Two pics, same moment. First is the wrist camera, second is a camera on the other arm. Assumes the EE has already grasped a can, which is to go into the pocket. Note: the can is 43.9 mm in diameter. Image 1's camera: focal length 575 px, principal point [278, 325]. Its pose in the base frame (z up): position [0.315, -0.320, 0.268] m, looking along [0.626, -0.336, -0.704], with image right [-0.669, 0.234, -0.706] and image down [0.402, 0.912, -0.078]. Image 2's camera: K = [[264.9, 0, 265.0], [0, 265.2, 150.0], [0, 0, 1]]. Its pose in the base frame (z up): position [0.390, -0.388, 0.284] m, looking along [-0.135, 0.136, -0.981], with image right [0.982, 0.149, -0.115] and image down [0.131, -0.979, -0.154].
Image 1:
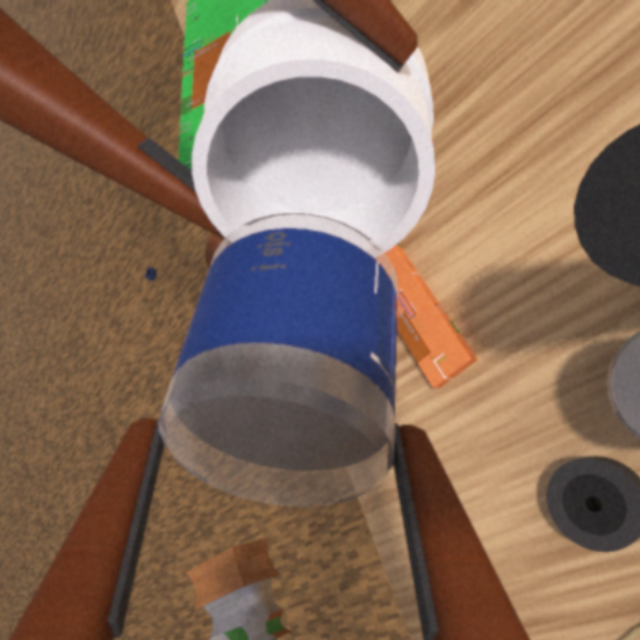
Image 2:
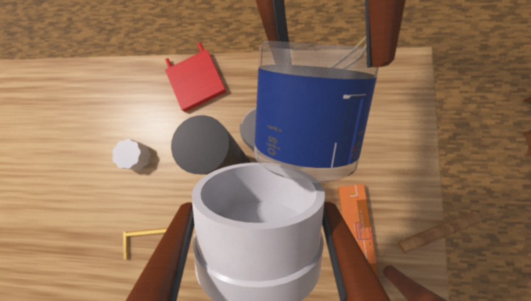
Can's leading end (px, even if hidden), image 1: [303, 282]
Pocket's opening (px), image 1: [310, 181]
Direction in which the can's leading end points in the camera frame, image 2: [-0.06, 0.92, 0.38]
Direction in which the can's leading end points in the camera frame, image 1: [0.15, -0.74, 0.65]
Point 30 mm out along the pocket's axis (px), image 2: [258, 114]
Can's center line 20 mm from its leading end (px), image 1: [291, 347]
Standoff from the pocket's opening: 7 mm
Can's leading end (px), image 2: [304, 160]
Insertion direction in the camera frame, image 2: [-0.01, 0.94, 0.35]
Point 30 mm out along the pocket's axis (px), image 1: [300, 273]

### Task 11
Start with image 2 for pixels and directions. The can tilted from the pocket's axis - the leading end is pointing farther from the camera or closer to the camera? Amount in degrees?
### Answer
1° farther

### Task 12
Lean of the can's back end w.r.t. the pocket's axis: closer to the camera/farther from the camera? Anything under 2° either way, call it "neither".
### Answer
neither
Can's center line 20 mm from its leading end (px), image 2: [310, 115]

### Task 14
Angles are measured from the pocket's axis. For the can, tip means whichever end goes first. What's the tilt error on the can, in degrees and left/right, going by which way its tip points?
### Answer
3° left

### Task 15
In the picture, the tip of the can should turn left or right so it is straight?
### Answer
right
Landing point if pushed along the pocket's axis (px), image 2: [303, 175]

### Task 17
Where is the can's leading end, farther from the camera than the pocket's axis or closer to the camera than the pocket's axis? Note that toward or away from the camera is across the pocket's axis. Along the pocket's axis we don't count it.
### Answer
Farther
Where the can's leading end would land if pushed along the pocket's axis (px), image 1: [305, 262]
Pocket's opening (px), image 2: [258, 188]

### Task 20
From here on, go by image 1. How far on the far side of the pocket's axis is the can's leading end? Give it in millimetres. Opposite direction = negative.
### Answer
23

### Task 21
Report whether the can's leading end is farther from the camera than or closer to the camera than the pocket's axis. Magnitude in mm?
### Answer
23 mm farther
